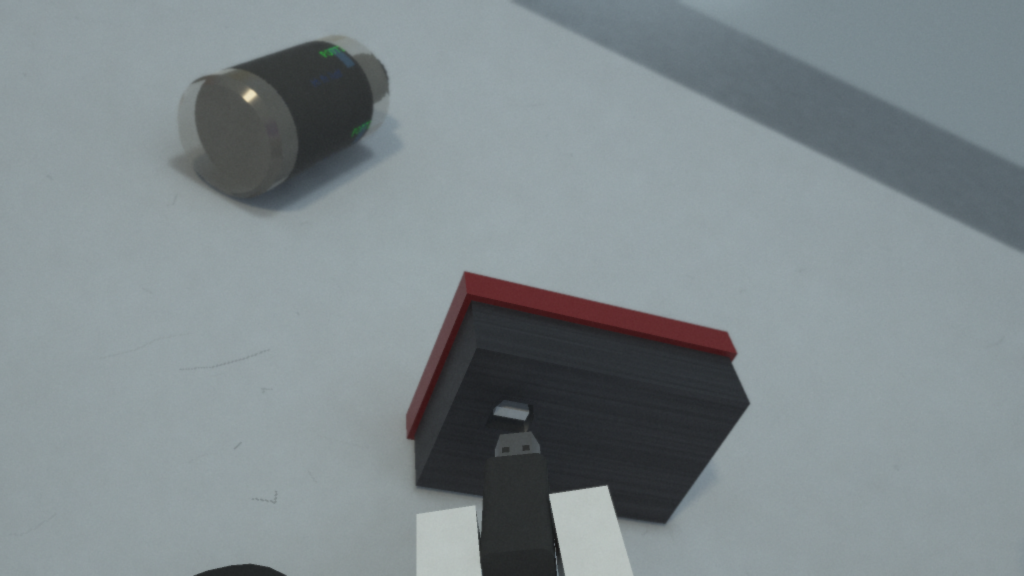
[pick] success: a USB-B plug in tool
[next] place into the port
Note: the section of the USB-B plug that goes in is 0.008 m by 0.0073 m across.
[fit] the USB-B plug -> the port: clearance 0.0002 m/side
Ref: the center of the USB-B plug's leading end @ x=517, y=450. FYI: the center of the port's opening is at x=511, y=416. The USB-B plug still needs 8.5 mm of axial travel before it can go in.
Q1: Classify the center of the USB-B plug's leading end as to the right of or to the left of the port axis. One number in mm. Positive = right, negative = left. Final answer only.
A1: 0.2

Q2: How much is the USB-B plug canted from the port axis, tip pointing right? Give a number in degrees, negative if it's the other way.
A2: 4

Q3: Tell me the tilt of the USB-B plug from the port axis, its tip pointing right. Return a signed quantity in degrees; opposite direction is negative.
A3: 4

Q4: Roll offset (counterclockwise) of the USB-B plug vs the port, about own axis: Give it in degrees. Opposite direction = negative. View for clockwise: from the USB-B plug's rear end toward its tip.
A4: 26

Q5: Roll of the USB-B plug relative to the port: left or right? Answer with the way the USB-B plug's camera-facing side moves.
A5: Left

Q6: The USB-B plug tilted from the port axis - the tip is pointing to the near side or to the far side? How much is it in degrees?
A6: Far side, 18 degrees

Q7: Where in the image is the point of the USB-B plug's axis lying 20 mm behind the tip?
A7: x=519, y=515

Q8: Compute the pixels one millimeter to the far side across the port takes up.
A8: 3.7

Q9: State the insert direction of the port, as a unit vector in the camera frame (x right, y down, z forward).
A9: [-0.11, -0.61, 0.79]

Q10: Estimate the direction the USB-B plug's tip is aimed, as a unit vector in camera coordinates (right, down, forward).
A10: [0.00, -0.35, 0.94]

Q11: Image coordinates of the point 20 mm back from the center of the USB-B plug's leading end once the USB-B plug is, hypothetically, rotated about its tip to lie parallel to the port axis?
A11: x=531, y=542

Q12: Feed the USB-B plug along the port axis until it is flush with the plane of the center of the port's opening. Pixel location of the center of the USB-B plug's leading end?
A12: x=512, y=416
